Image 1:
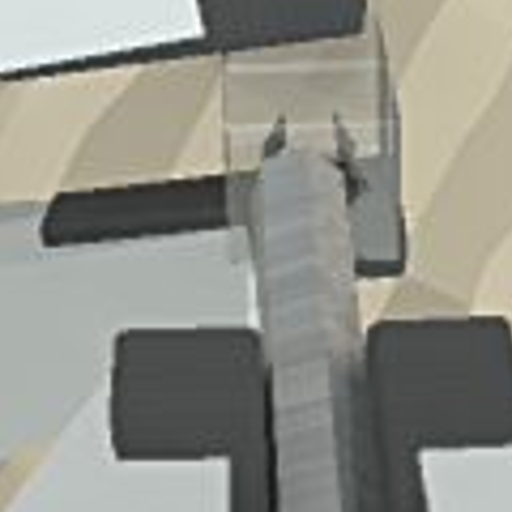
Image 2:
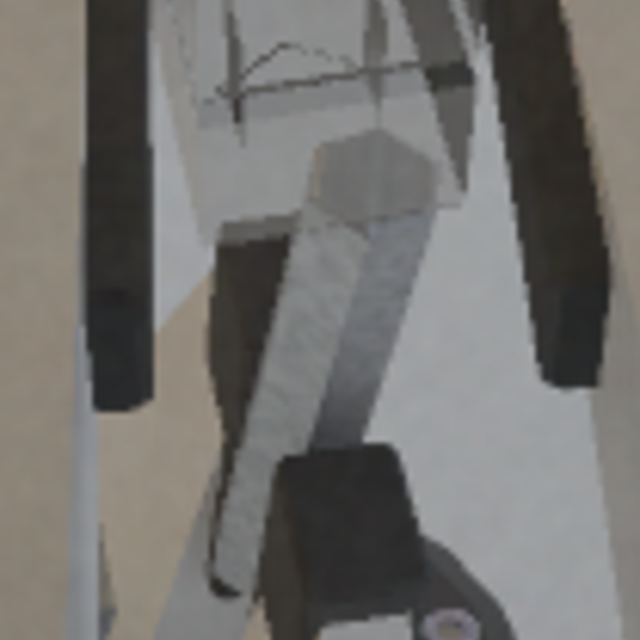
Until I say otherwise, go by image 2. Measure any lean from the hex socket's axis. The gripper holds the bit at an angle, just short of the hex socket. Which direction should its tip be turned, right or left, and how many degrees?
Left, 7 degrees
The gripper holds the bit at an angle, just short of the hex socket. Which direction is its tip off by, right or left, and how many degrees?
Right, 7 degrees
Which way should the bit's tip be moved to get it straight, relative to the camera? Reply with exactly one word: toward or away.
toward
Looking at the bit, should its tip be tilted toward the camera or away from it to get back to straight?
toward
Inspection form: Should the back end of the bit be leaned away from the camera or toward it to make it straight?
The back end should be leaned 2° away from the camera.
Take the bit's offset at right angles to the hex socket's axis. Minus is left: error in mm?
4 mm
